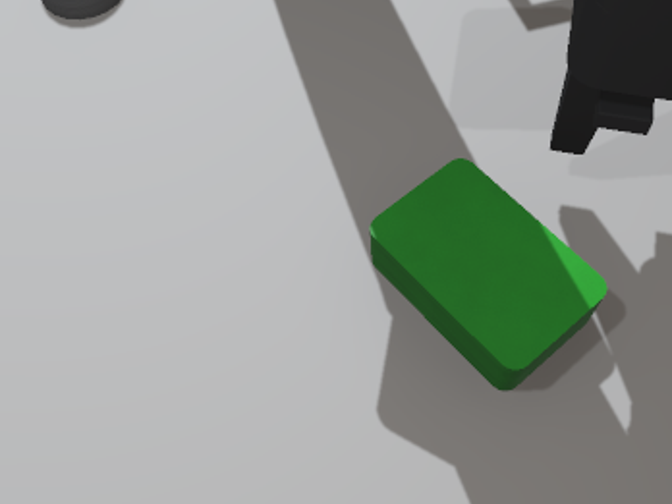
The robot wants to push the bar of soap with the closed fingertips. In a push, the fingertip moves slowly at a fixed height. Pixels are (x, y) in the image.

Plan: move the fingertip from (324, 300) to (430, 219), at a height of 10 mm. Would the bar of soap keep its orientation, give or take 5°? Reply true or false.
false
